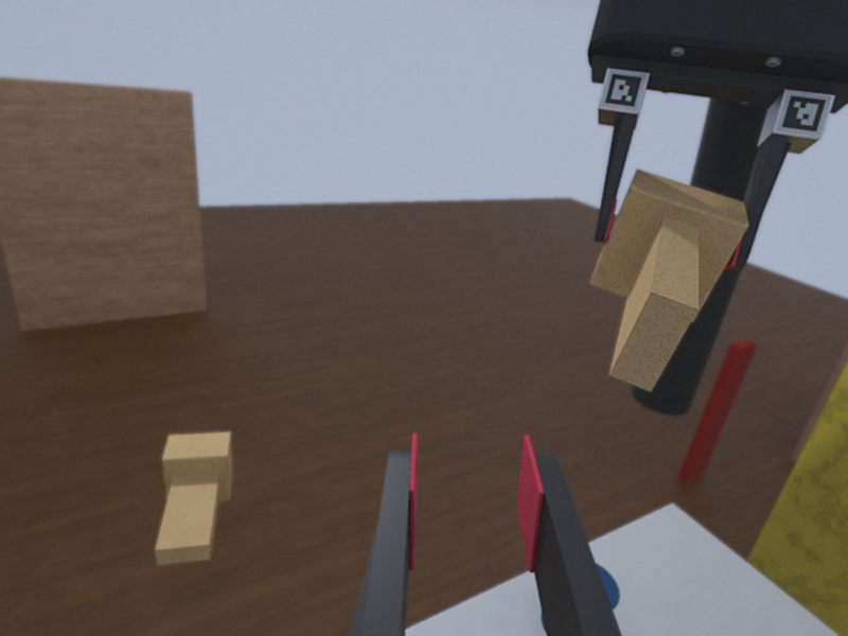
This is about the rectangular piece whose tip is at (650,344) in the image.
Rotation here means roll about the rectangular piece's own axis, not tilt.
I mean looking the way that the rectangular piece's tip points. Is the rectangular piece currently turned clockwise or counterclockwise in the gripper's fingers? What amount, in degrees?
Counterclockwise, 8 deg

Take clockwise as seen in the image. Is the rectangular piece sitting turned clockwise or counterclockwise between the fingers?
Clockwise

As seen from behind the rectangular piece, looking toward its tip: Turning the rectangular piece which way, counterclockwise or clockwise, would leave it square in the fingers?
Clockwise
